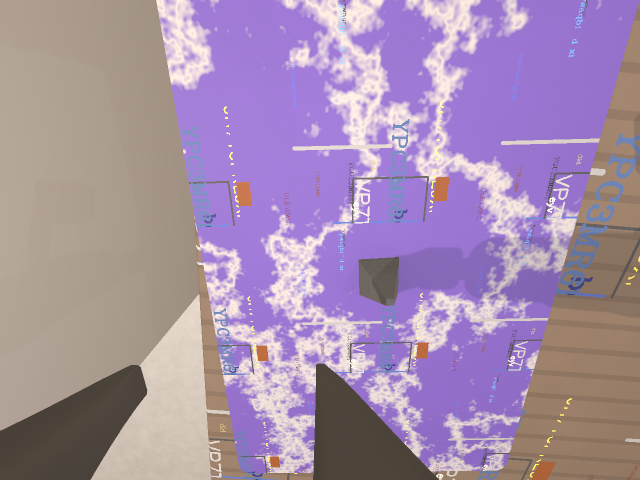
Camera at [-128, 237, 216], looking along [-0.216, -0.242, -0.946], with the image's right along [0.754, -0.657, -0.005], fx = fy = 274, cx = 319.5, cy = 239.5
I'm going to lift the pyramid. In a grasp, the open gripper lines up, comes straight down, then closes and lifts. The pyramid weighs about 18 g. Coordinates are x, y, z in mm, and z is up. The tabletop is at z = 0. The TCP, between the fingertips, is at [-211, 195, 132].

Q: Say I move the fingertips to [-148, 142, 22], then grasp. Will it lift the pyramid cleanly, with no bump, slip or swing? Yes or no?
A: No

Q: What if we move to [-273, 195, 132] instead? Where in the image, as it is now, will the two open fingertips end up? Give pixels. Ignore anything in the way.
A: [58, 449] and [211, 449]

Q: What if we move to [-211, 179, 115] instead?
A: [194, 369] and [339, 368]

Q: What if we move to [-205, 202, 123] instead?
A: [153, 344] and [317, 342]

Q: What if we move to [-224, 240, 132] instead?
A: [24, 324] and [210, 323]
